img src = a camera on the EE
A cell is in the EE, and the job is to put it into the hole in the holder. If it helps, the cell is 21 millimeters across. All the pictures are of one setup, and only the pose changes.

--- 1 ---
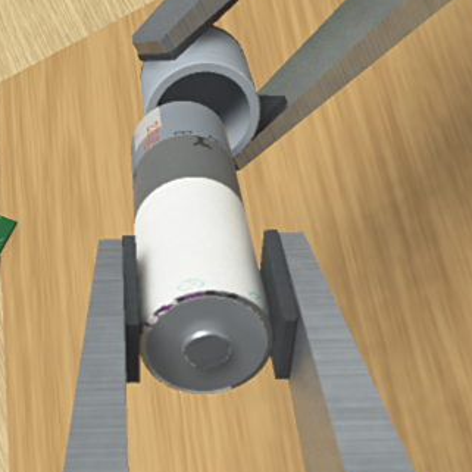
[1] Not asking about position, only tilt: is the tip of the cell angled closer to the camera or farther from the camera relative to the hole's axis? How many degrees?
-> 0°

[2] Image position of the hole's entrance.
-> (201, 117)

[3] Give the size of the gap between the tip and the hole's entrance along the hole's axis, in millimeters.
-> 10.8

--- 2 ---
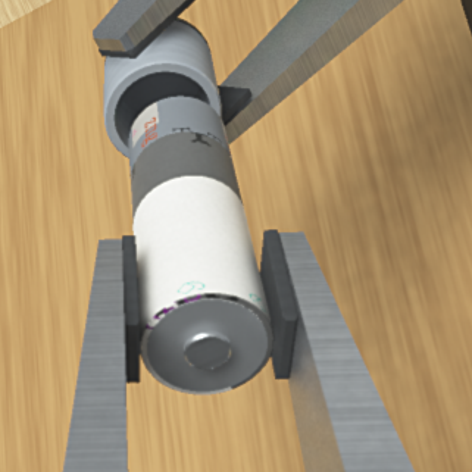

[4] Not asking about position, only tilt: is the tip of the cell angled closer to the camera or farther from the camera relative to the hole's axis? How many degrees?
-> 3° farther

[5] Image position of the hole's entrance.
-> (162, 117)

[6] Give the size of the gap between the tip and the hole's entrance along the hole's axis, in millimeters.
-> 8.6

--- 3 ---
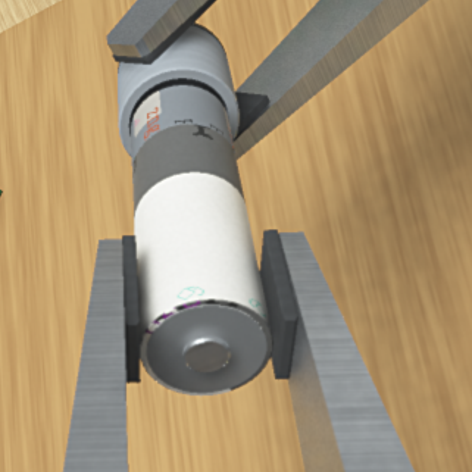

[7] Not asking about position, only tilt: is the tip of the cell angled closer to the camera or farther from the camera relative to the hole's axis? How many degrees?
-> 0°

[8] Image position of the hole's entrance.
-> (178, 124)

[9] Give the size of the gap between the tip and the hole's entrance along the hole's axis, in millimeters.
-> 2.3

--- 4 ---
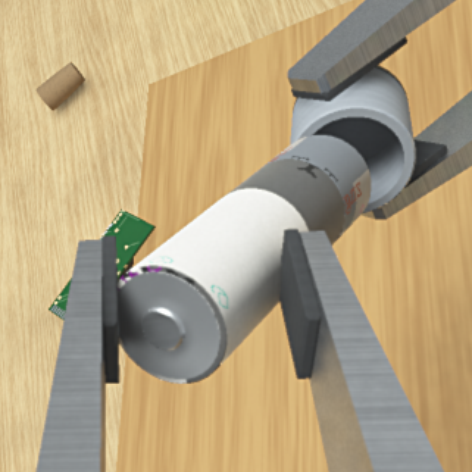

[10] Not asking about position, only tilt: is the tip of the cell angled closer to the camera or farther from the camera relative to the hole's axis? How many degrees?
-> 10° farther

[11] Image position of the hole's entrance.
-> (350, 163)

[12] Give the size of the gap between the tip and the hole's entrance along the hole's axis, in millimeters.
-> 7.1

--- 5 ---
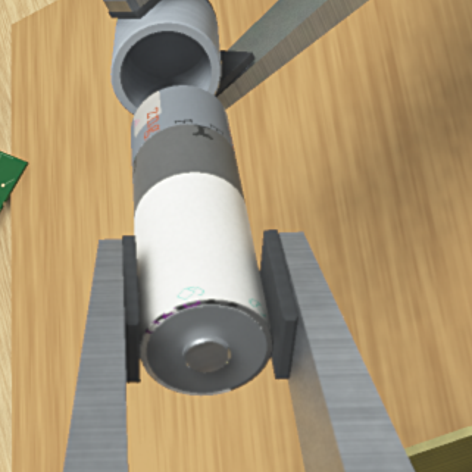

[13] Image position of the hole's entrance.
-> (165, 75)

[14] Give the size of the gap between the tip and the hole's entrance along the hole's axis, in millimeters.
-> 26.4

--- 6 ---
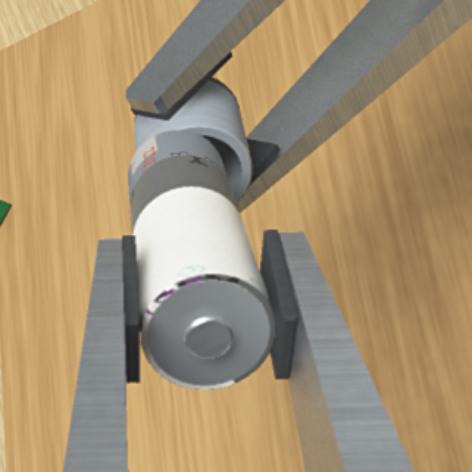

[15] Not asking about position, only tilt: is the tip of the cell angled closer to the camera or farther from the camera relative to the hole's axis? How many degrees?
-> 12° farther

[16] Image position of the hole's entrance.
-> (194, 176)

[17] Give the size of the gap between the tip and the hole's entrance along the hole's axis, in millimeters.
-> 4.9

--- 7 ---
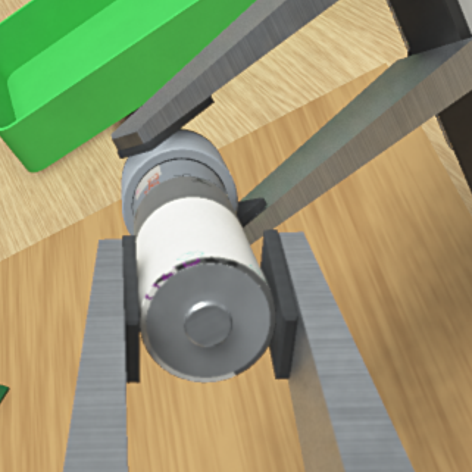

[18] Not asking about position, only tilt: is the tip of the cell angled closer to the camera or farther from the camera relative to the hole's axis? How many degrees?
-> 0°

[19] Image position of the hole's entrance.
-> (179, 205)

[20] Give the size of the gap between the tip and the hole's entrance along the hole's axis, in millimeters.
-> 1.2

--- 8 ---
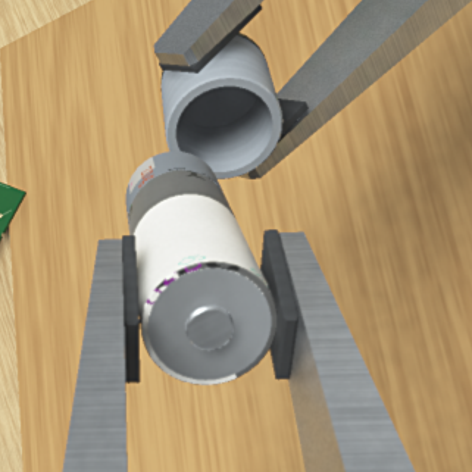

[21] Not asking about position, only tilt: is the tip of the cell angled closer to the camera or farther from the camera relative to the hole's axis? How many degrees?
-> 17° farther

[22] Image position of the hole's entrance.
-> (223, 130)

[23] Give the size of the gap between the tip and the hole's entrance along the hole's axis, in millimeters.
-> 12.0
